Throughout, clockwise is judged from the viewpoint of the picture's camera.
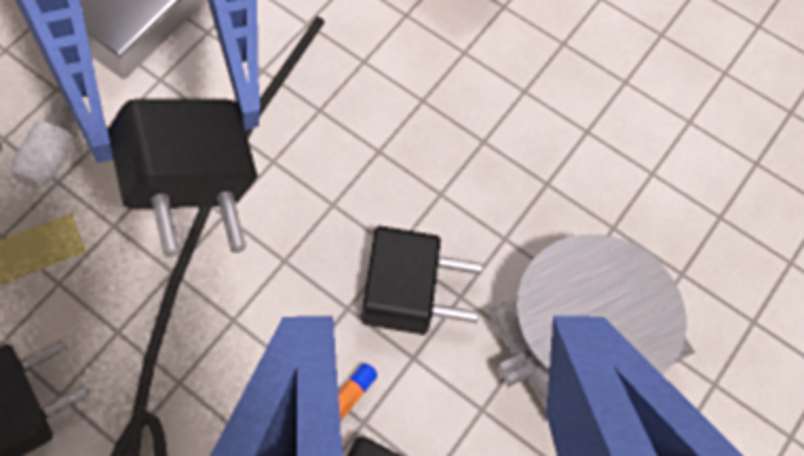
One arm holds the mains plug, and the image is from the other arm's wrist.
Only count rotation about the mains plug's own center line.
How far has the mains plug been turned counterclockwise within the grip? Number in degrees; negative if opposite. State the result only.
-24
